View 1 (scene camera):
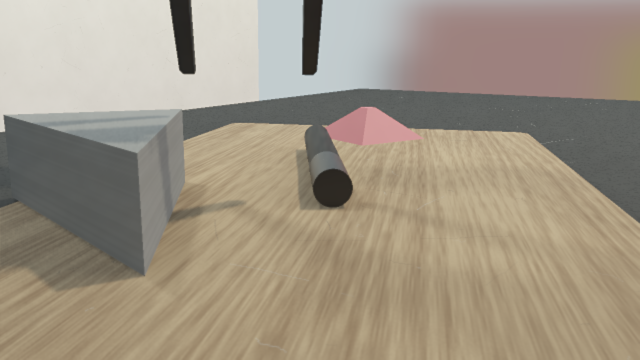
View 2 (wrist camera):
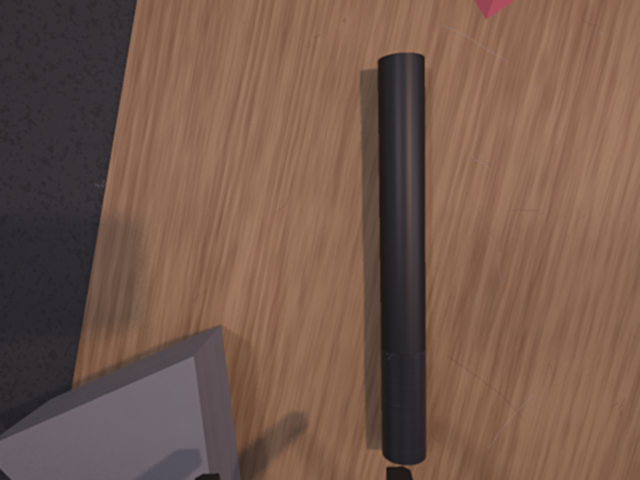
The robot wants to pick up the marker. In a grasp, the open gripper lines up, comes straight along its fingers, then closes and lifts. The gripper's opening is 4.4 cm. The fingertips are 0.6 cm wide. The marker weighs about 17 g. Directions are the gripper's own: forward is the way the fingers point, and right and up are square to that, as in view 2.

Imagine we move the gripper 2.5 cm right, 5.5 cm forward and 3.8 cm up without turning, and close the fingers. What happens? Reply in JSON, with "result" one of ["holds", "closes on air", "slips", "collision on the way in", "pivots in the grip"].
{"result": "holds"}

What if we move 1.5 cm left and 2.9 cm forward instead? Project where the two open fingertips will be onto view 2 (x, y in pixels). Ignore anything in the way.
[195, 406] and [329, 400]
